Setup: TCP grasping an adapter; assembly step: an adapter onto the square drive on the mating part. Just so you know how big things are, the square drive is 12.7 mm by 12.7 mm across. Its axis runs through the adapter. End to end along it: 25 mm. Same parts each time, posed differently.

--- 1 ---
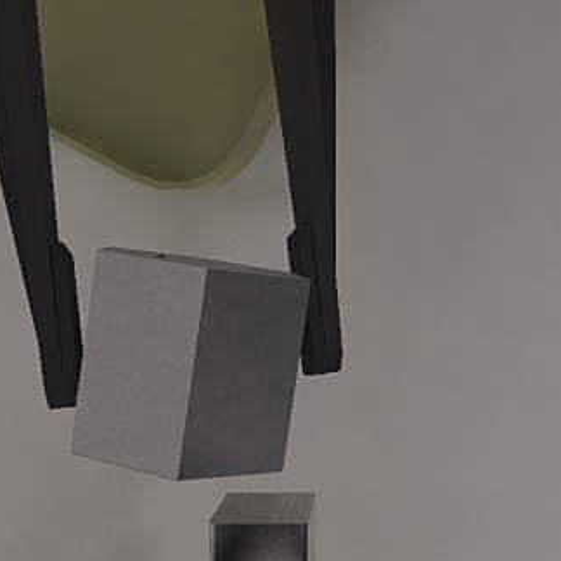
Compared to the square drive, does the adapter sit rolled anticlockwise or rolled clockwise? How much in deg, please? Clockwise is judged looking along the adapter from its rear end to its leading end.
13° anticlockwise
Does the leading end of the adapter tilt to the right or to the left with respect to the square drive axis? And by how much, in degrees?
9° left
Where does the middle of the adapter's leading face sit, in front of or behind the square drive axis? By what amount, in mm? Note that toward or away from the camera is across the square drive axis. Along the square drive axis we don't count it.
2.3 mm behind
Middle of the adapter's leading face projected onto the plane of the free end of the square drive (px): (182, 507)

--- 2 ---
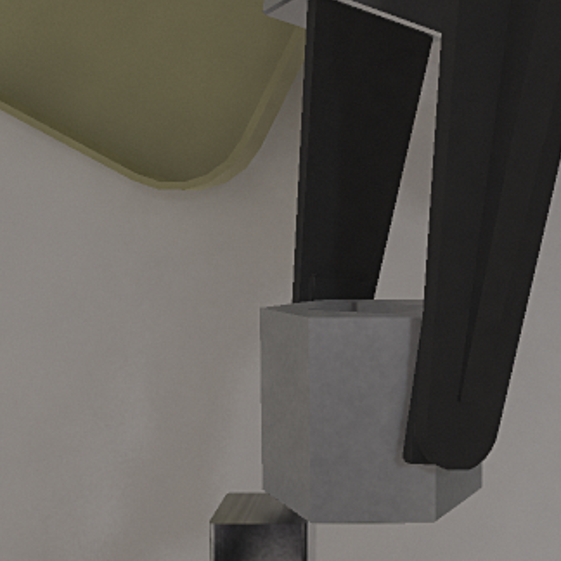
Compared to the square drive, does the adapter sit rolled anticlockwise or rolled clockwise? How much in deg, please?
29° clockwise
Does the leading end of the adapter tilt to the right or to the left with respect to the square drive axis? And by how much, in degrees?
0°
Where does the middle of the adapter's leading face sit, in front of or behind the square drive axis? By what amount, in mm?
0.2 mm behind
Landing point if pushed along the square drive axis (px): (372, 503)

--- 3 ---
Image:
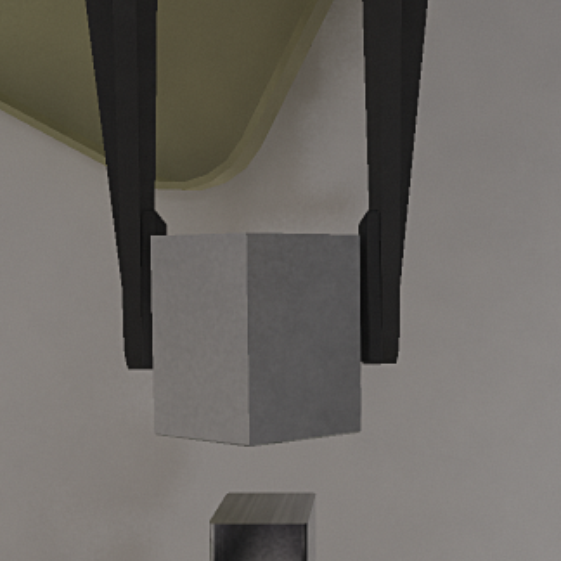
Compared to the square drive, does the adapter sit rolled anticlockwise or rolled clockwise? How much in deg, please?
2° anticlockwise
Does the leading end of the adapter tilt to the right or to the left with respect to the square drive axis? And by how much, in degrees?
0°
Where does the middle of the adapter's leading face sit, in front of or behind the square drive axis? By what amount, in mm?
1.5 mm behind
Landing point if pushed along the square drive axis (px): (266, 503)

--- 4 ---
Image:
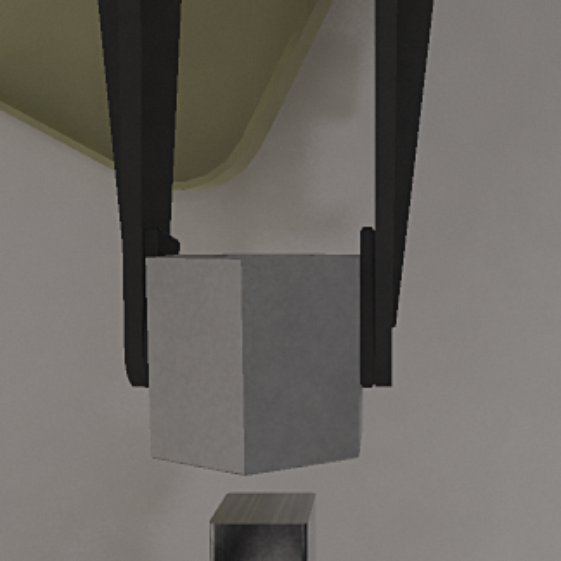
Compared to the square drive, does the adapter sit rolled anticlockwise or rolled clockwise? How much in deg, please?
0°
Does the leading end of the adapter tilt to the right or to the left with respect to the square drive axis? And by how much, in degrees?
0°
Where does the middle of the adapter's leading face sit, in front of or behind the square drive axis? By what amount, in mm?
0.0 mm
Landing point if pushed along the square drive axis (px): (265, 507)
